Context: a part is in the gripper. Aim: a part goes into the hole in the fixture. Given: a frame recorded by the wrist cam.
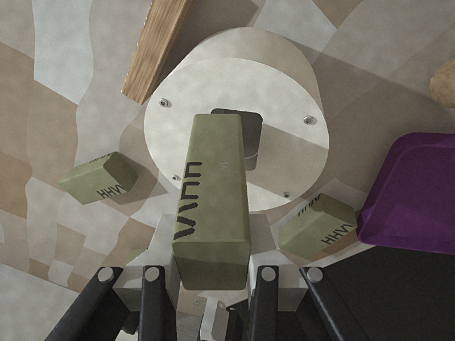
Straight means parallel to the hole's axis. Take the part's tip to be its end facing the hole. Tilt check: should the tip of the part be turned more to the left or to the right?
right
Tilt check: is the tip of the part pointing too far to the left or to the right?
left
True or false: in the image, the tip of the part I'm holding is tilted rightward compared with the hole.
False
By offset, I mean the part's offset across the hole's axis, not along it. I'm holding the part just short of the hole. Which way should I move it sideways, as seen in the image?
Right.
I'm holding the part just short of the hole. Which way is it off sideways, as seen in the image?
Left.
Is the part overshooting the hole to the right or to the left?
left
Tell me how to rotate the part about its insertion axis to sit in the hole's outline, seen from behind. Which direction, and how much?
Clockwise, 2 degrees
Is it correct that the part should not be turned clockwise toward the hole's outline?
No
